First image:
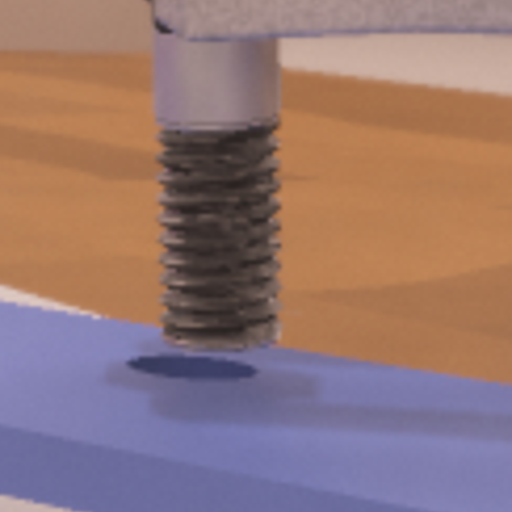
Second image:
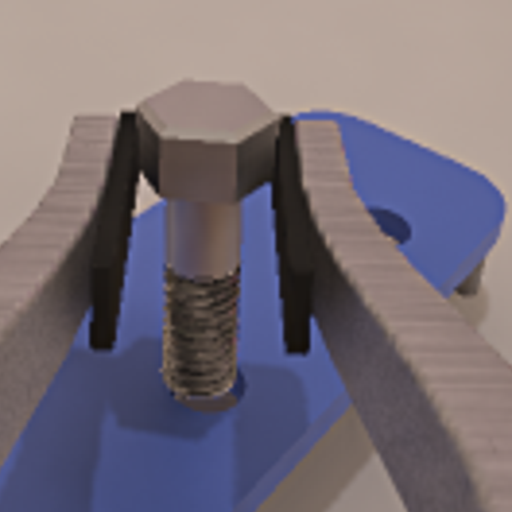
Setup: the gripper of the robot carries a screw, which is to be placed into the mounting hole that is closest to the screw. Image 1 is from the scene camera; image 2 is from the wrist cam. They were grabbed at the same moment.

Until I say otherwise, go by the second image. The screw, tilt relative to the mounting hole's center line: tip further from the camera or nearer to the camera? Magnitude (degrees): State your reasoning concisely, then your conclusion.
Tip at (199, 376)
30 mm back along its center line: (205, 169)
If it were straight, that would be at (224, 182)
The difference has a component of 12.2 px further from the camera
At about 4.61 px/mm, that's 12.2 / 4.61 = 2.6 mm
Its top leans asin(2.6 / 30) = 5° that way, so its tip points nearer to the camera
Answer: 5 degrees nearer
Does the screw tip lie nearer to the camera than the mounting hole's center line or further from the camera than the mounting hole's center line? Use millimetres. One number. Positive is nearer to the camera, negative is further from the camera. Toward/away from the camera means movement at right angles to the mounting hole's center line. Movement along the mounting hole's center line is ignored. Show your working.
The second image: tip at (199, 376), mounting hole at (206, 382)
The first image: tip at (221, 338), mounting hole at (192, 367)
Let g be the gap along the axis, d the offset away from the second image's camera, and s the offset to the right in the second image
s ≈ -1.1 mm
In the second image it looks 0.5 mm out along the axis: 0.73 g + 0.68 d = 0.5
In the first image it looks 2.1 mm across the axis (right is positive): -1.0 d = 2.1
Solving: g = 2.6 mm, d = -2.1 mm
Answer: 2.1
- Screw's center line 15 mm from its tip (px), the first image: (217, 149)
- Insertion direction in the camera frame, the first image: [-0.05, 0.97, 0.25]
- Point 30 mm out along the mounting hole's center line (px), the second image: (231, 192)
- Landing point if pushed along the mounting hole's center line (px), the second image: (197, 392)
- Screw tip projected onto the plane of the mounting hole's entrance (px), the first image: (218, 371)
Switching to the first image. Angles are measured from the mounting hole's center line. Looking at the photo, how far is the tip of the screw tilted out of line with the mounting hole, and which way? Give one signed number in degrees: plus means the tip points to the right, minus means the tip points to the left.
5°
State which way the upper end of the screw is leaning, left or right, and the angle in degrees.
Left, 5 degrees
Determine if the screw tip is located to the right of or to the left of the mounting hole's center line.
Right
